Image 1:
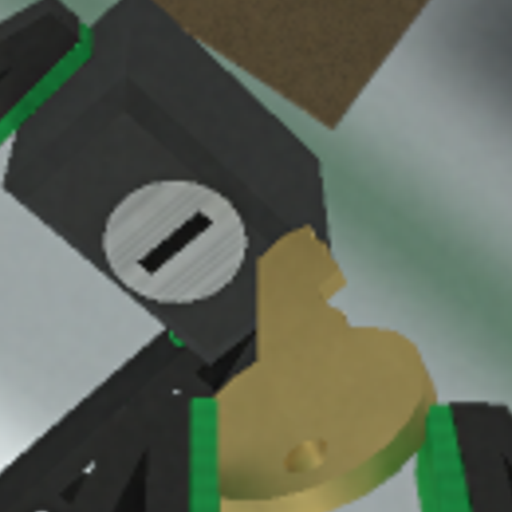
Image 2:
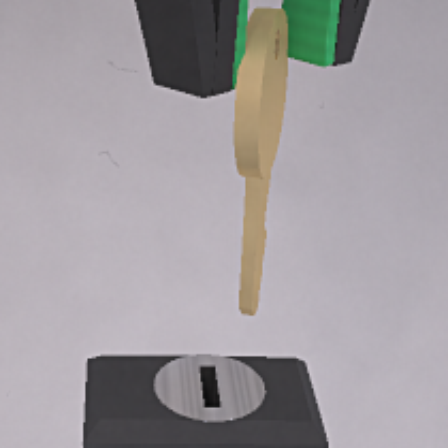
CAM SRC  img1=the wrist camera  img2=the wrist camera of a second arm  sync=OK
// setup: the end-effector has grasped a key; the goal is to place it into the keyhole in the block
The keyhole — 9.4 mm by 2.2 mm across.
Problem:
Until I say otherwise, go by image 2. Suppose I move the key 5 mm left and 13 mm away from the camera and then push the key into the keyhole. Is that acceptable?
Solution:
No. That move goes the wrong way. Turn the key 18° counterclockwise, as seen from its tail end. Move the key 5 mm left and 13 mm towards the camera. Then guide it straight in.
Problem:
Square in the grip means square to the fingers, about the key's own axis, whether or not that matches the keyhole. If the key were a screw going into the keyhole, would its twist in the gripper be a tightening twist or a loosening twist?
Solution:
It would be a loosening twist of 27 degrees.
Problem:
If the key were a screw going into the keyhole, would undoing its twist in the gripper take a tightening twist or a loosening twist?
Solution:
It would take a tightening twist of 27 degrees.
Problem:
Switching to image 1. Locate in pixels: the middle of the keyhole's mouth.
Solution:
(174, 242)
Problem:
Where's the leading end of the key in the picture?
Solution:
(301, 237)
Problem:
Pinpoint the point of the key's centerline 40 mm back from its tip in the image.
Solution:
(314, 477)
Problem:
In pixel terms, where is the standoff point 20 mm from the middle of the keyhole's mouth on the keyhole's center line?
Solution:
(170, 348)
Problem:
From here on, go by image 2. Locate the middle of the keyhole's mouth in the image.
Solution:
(209, 386)
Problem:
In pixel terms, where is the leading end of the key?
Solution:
(250, 310)
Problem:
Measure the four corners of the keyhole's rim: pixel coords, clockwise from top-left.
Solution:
(199, 366), (214, 366), (221, 407), (204, 407)
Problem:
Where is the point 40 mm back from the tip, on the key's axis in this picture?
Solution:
(266, 34)
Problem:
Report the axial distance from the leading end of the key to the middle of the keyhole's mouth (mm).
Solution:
5 mm
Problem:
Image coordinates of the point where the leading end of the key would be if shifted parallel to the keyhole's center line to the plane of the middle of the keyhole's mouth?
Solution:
(247, 338)
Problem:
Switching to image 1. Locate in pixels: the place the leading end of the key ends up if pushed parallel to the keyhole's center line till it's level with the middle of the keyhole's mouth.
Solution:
(298, 214)
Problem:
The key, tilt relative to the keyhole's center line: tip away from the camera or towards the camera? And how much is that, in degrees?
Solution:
away, 1°
